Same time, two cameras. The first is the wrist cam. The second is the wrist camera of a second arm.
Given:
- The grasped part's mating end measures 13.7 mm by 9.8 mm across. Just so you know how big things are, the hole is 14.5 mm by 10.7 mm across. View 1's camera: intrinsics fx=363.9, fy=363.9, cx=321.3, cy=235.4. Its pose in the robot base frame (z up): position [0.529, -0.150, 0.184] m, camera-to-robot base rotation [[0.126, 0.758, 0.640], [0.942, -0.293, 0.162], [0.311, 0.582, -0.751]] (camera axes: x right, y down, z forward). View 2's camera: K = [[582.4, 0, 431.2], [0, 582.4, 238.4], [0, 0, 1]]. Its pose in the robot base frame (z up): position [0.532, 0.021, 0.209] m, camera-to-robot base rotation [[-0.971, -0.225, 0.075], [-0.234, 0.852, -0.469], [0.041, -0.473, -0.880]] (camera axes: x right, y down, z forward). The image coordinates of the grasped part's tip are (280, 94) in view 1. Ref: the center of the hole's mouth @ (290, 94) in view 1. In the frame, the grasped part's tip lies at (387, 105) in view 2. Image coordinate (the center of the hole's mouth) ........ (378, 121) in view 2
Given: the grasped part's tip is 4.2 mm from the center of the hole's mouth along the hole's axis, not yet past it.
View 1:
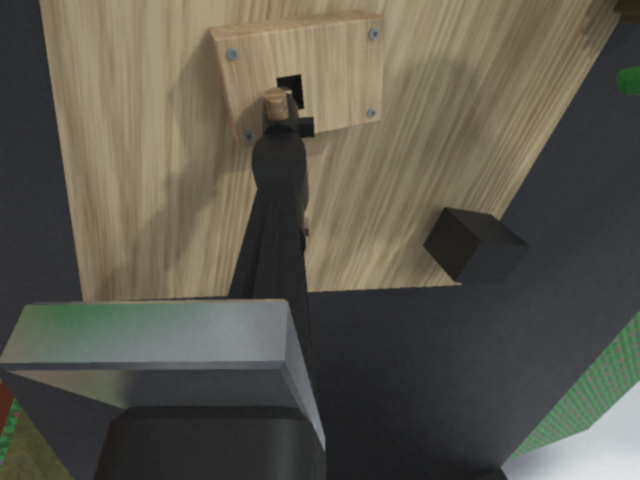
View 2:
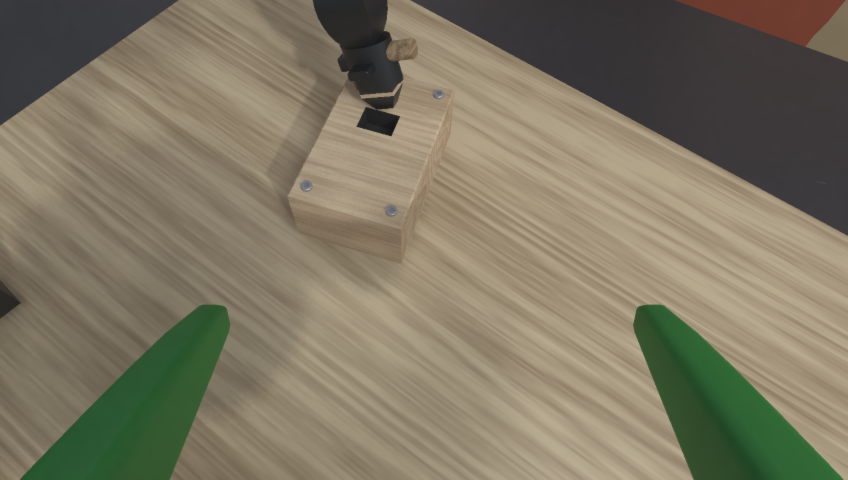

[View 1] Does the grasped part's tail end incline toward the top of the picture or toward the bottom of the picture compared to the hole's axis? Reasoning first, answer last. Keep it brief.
Tip at (280, 94)
30 mm back along its center line: (281, 150)
If it were straight, that would be at (299, 119)
The difference has a component of 31.7 px toward the bottom of the picture
At about 2.7 px/mm, that's 31.7 / 2.7 = 11.7 mm
Its tail end leans asin(11.7 / 30) = 23° that way, so its tip points toward the top of the picture
Answer: Down

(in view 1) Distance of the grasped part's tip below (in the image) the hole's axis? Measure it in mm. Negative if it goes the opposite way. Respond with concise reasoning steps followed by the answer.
Tip at (280, 94), hole at (290, 94)
Gap along the axis ≈ 4.2 mm
Pushed straight in, it lands at (277, 91)
Its miss has a component of 3.6 px toward the top of the picture
Scale that way ≈ 2.47 px/mm
Offset = 3.6 / 2.47 = 1.5 mm
Answer: -1.5

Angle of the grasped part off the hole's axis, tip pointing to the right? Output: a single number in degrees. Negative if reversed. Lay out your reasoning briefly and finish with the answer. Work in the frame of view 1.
Tip at (280, 94)
30 mm back along its center line: (281, 150)
If it were straight, that would be at (299, 119)
The difference has a component of 17.8 px to the left
At about 2.75 px/mm, that's 17.8 / 2.75 = 6.5 mm
Its tail end leans asin(6.5 / 30) = 13° that way, so its tip points to the right
Answer: 13
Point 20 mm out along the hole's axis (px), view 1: (303, 109)
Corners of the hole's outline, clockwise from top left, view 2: (365, 106), (400, 116), (391, 136), (356, 126)
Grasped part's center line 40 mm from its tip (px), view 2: (352, 4)
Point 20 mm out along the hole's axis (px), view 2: (376, 85)
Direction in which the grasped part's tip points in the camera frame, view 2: [0.25, 0.73, 0.63]
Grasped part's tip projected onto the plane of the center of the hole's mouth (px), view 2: (387, 112)

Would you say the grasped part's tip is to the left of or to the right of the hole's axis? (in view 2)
Right

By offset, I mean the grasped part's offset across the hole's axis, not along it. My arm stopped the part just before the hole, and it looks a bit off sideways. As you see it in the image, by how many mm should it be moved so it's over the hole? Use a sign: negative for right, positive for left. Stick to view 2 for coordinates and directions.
+3.7 mm

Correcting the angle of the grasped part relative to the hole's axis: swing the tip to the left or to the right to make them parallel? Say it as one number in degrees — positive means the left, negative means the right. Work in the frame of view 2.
15
